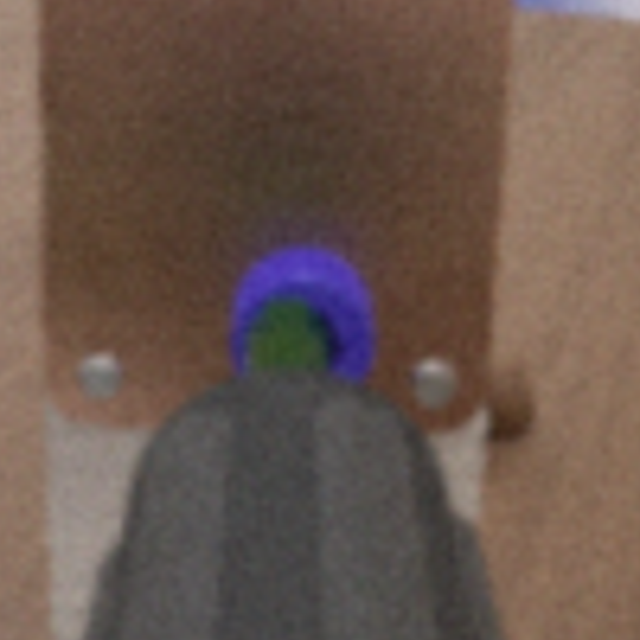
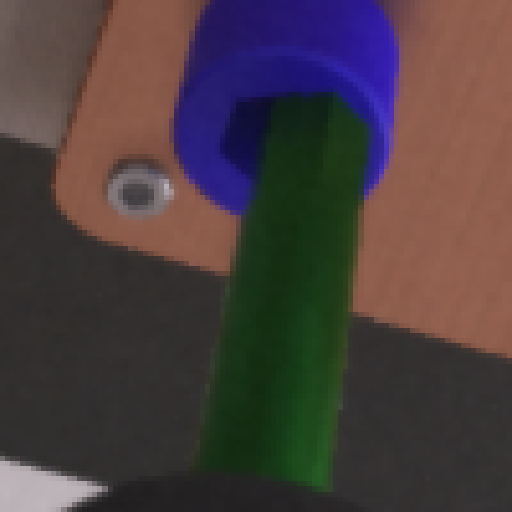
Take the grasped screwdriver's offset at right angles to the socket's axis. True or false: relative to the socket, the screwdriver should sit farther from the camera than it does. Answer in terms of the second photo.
True

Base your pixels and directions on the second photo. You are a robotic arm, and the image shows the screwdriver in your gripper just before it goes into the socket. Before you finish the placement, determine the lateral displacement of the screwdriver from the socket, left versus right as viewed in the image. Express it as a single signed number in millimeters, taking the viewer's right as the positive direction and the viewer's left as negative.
+2.0 mm
